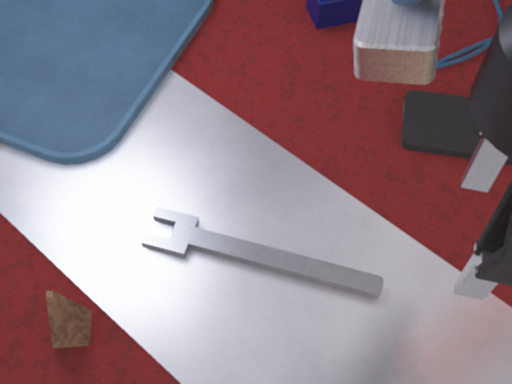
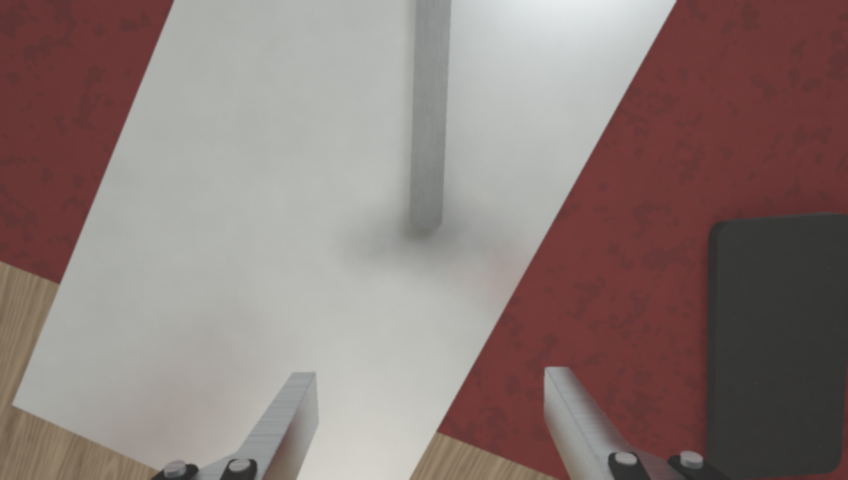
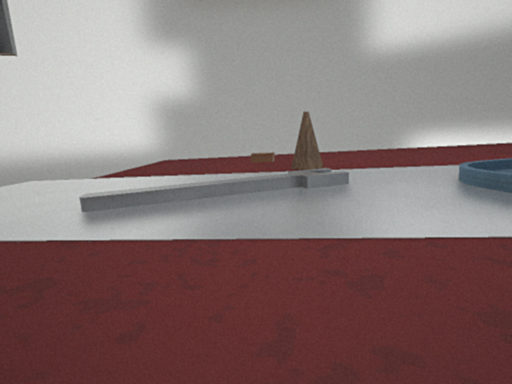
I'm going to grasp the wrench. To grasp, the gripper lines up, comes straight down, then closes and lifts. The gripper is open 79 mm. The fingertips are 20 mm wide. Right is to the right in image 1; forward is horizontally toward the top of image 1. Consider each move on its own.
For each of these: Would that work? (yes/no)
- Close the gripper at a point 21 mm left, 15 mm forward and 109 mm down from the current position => no
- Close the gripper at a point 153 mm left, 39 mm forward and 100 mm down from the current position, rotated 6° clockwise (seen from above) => no
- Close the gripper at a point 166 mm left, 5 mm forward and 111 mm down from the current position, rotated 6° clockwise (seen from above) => no
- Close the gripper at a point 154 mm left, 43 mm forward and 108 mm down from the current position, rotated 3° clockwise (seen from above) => yes
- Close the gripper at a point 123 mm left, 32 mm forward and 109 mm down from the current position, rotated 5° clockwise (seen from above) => yes
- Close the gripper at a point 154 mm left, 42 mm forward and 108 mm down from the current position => yes
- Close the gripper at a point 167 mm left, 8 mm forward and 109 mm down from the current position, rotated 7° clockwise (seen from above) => no
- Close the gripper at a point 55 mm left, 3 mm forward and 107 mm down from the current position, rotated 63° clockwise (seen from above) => no
